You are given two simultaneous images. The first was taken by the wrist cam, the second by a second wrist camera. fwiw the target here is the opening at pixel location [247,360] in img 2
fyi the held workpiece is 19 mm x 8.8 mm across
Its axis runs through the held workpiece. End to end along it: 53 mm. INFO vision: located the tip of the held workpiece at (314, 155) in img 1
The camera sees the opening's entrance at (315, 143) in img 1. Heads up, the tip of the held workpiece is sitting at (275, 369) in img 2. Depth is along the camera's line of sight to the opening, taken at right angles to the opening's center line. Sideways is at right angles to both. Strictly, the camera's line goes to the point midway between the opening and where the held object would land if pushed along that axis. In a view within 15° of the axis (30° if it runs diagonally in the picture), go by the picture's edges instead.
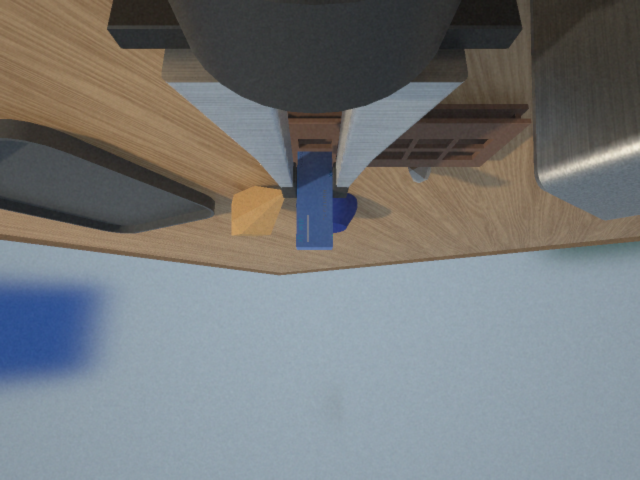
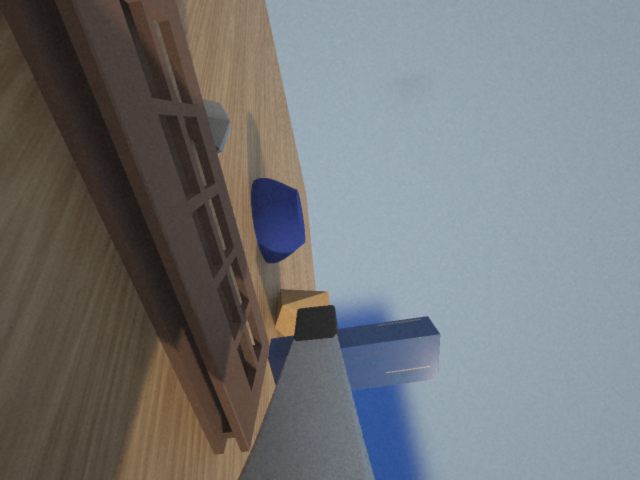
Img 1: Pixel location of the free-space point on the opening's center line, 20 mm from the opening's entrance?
(315, 175)

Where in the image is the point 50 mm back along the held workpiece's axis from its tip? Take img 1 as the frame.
(314, 242)

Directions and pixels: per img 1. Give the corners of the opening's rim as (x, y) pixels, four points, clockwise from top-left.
(298, 139), (332, 139), (331, 148), (298, 148)

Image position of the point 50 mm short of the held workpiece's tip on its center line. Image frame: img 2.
(423, 348)

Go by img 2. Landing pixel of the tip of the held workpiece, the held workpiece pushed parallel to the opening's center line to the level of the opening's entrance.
(244, 373)

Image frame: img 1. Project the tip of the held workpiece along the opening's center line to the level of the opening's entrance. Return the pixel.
(314, 138)

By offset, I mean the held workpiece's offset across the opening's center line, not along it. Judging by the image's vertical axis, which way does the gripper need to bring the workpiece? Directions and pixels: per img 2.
Up

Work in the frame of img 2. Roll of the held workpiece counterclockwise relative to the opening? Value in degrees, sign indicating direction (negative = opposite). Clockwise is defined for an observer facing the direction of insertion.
0

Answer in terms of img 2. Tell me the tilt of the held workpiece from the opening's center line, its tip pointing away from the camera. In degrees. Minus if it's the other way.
-2

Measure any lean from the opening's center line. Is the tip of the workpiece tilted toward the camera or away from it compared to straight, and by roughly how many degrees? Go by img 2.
Toward the camera, 2°

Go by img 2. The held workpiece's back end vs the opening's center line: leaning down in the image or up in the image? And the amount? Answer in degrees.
up, 2°

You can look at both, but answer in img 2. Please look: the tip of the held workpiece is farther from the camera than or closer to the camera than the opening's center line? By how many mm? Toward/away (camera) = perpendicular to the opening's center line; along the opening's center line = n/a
closer, 3 mm
